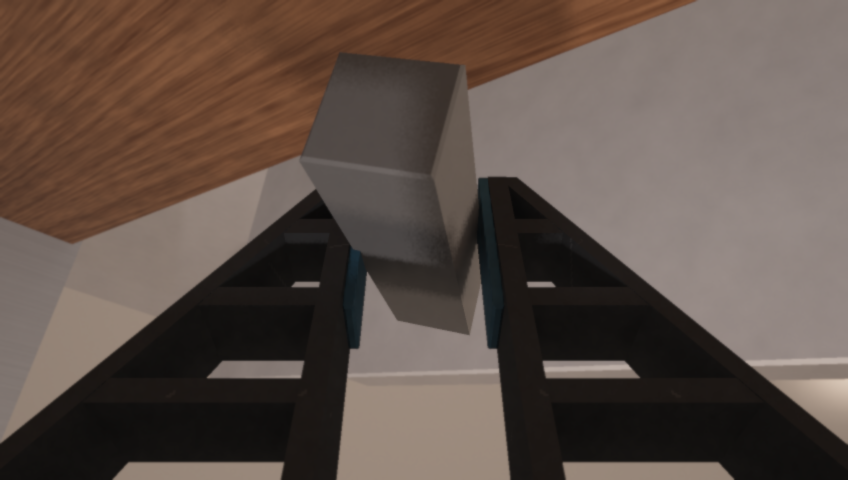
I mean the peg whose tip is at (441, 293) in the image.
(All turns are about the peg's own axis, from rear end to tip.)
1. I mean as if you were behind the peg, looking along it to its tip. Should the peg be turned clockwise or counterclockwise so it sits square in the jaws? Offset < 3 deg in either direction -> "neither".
counterclockwise
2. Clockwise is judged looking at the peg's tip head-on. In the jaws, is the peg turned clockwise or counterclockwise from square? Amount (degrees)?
counterclockwise, 13.7 deg
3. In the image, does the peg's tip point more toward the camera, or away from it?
away
